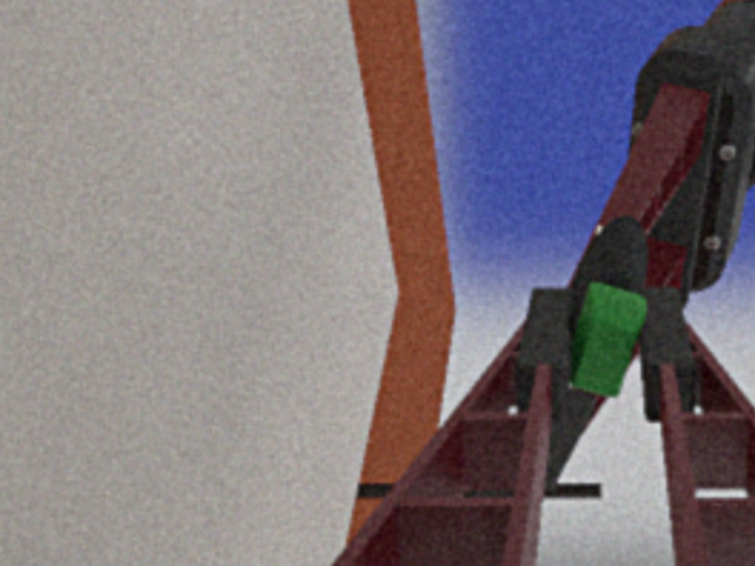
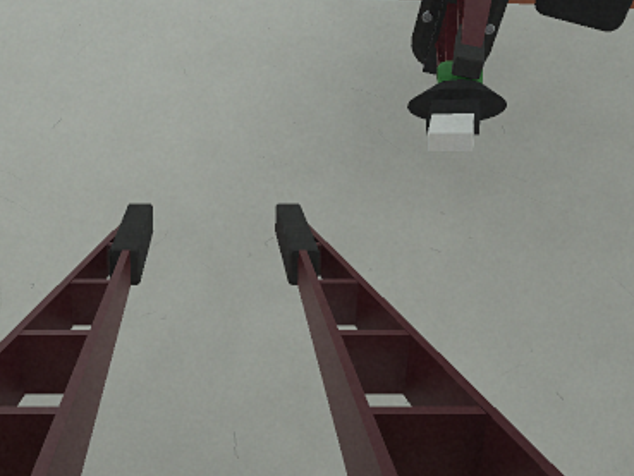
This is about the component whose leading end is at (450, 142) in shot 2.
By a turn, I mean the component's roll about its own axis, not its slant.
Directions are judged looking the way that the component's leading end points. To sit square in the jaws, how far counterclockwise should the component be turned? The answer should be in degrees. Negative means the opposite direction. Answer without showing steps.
17

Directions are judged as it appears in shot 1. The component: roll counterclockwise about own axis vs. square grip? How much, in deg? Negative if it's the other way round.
-17

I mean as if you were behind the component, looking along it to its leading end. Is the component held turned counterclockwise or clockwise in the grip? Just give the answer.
Clockwise

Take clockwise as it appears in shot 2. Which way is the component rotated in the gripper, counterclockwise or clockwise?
Counterclockwise

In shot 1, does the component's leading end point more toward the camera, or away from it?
Away
